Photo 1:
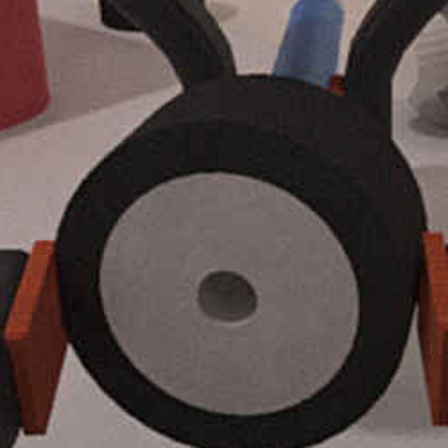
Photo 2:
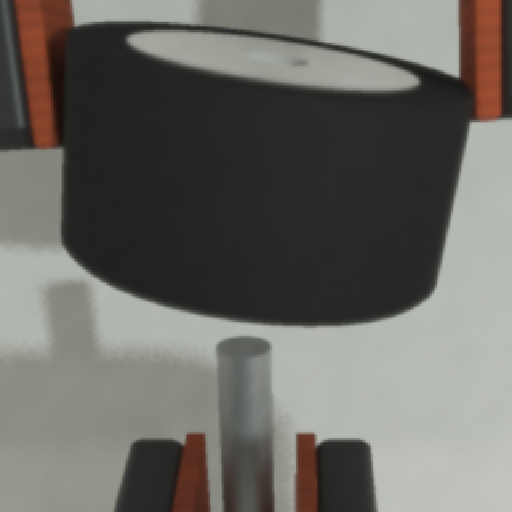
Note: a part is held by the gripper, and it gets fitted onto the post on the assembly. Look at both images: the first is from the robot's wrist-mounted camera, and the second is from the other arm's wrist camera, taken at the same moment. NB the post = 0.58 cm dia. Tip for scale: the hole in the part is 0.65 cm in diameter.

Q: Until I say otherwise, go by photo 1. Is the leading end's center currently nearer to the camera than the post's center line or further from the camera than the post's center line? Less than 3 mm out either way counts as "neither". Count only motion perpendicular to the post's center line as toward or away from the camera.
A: neither
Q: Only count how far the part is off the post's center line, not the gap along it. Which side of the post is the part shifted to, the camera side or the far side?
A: The far side, 2 mm.
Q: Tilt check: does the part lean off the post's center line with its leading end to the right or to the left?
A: Right
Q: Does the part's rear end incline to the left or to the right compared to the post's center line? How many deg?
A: 7.6° left
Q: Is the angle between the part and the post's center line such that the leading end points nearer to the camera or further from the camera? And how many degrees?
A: 2.4° nearer
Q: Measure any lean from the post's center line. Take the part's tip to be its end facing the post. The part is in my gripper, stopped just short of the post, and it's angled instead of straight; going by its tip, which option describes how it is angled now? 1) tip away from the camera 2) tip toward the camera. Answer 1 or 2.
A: 2
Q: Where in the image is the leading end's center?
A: (267, 230)
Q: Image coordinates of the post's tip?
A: (280, 188)
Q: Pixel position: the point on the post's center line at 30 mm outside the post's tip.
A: (259, 286)
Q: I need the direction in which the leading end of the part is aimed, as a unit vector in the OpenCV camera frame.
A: [0.19, -0.40, 0.90]
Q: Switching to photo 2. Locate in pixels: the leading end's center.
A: (251, 258)
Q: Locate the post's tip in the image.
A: (243, 346)
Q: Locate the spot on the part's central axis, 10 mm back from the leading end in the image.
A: (263, 159)
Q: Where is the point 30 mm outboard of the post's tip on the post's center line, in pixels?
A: (234, 39)
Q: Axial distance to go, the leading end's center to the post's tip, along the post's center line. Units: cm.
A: 0.9 cm
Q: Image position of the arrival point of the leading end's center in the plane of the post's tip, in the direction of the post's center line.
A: (253, 338)
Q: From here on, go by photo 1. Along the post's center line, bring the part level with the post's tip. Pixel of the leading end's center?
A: (273, 204)
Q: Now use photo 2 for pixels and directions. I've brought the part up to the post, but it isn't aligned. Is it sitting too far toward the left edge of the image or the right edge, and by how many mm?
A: The right edge, 1 mm
